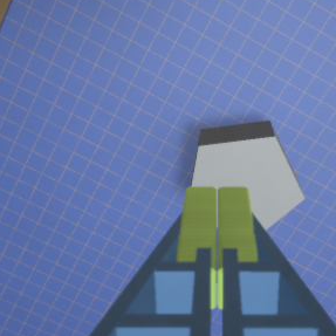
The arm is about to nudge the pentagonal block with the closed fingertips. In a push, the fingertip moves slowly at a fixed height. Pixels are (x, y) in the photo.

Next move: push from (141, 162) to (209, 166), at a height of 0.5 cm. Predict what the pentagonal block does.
It slides along with almost no turn.

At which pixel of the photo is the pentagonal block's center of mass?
(241, 178)
